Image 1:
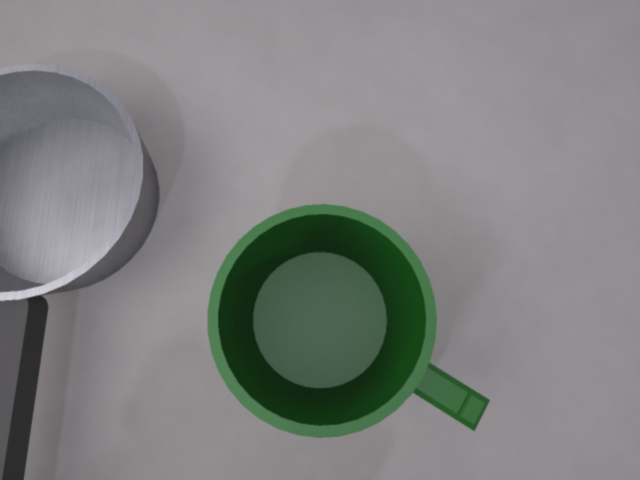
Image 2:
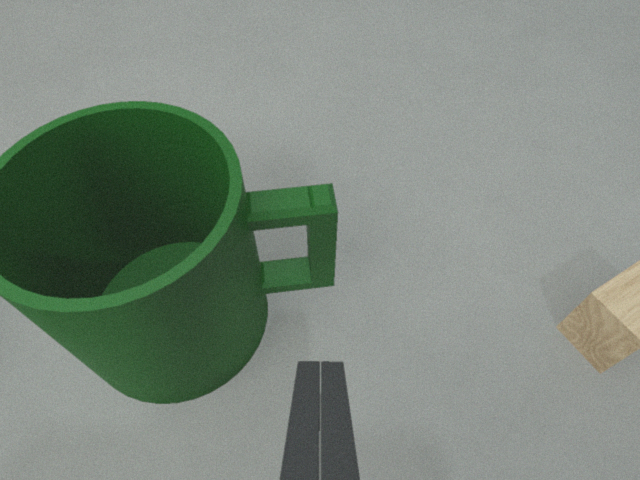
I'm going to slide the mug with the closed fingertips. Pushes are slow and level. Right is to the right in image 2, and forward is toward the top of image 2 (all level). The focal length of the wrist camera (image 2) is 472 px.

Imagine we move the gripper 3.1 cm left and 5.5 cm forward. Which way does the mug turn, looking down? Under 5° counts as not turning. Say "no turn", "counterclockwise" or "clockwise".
counterclockwise

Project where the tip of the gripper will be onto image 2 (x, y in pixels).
(229, 220)

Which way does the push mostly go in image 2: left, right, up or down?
up

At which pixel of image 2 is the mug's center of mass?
(173, 271)

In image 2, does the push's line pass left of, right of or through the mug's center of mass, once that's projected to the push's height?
Right of it
